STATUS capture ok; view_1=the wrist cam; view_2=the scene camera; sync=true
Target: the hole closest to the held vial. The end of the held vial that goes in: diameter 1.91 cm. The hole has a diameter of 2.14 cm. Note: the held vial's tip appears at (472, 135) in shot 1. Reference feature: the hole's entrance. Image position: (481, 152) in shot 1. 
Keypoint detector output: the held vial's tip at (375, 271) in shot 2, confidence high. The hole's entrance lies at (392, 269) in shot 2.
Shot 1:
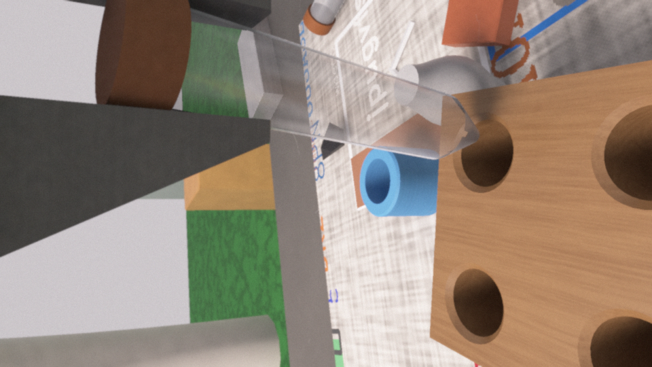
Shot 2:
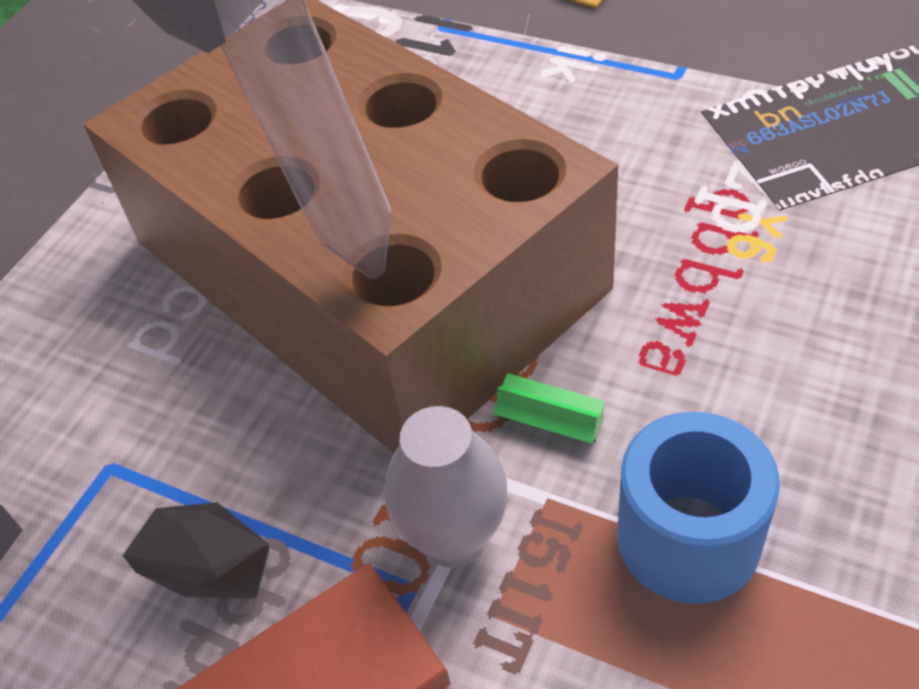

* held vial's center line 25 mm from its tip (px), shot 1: (419, 121)
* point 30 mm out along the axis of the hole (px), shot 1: (403, 147)
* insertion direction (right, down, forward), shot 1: [0.89, 0.02, 0.45]
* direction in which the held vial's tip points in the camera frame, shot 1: [0.80, 0.09, 0.60]
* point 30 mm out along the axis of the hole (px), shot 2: (374, 182)
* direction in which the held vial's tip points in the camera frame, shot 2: [0.26, 0.65, 0.72]
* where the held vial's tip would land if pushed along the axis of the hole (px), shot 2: (377, 281)
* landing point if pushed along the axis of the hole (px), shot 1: (481, 136)

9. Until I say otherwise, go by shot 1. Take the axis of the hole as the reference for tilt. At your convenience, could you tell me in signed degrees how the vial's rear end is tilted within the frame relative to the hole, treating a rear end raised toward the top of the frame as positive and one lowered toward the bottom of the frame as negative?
+5°

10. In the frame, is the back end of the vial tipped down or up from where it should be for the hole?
up

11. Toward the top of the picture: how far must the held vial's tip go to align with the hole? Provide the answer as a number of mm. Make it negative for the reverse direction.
-5.2

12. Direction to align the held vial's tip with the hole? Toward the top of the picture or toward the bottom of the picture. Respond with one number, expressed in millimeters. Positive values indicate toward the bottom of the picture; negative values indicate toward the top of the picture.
5.2

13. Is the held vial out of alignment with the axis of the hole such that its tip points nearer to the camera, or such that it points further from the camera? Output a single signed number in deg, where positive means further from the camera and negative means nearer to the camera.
9

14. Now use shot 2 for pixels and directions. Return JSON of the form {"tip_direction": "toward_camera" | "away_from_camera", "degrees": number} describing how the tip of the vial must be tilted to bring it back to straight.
{"tip_direction": "away_from_camera", "degrees": 6}

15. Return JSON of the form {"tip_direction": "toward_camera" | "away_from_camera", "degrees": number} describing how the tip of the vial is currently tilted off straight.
{"tip_direction": "toward_camera", "degrees": 6}
